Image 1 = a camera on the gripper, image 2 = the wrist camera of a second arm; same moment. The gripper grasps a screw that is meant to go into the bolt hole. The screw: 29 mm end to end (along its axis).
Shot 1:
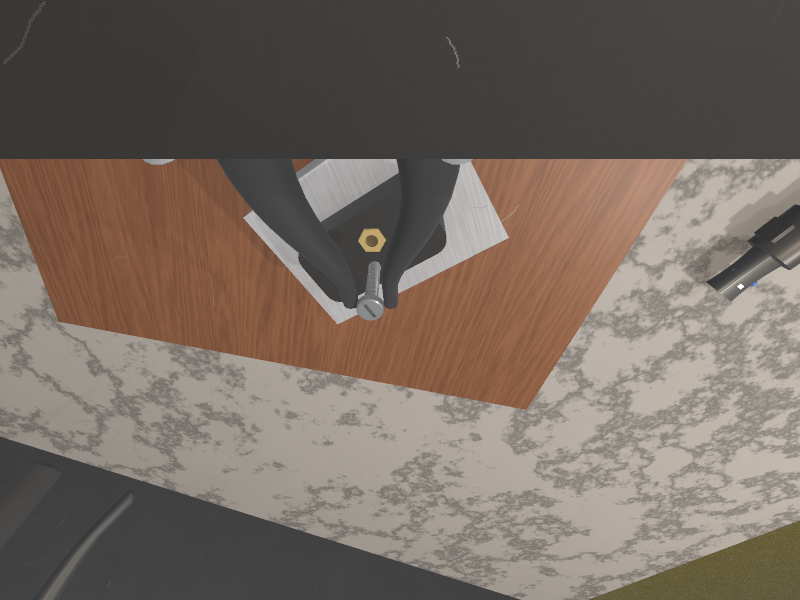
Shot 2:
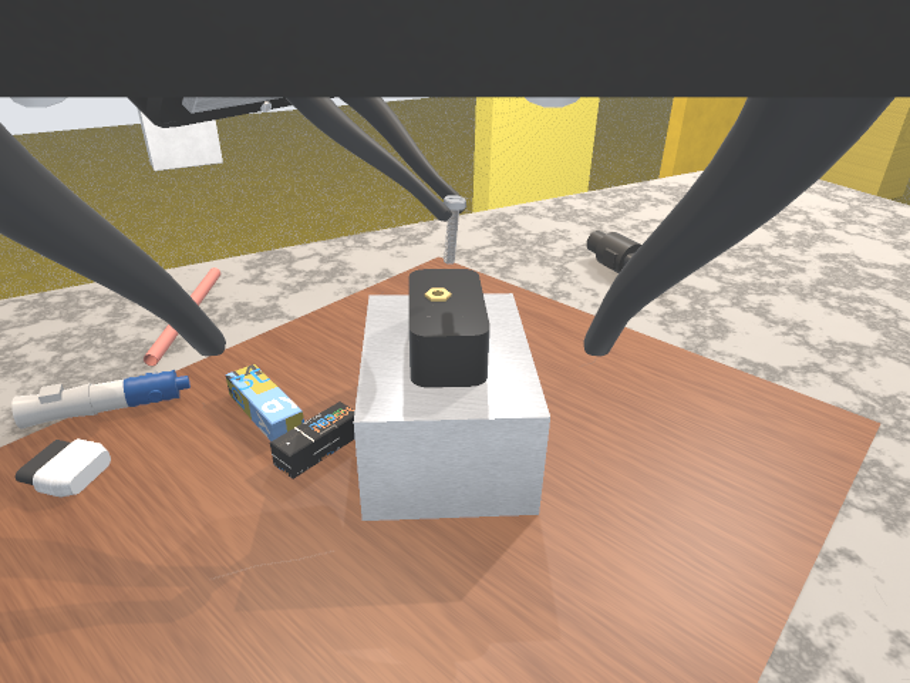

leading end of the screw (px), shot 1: (374, 266)
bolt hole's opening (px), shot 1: (371, 241)
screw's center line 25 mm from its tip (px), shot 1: (370, 304)
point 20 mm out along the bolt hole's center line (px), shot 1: (366, 262)
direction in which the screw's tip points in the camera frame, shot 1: [0.00, -0.61, 0.79]
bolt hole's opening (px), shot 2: (438, 293)
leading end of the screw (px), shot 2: (449, 262)
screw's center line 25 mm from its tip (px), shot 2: (454, 207)
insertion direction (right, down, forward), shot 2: [-0.01, 0.85, 0.52]
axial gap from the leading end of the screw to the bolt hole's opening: 15.3 mm
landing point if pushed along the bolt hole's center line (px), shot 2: (448, 293)
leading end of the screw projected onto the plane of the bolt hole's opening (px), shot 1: (378, 249)
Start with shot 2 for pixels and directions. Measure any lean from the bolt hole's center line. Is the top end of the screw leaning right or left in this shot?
Right.
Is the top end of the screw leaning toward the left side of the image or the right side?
Right side
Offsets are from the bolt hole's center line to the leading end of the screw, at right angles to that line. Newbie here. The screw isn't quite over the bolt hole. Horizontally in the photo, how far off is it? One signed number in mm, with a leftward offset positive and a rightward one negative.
-4.9 mm
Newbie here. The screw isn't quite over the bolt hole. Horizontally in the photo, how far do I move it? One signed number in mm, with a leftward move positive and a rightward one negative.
+4.9 mm
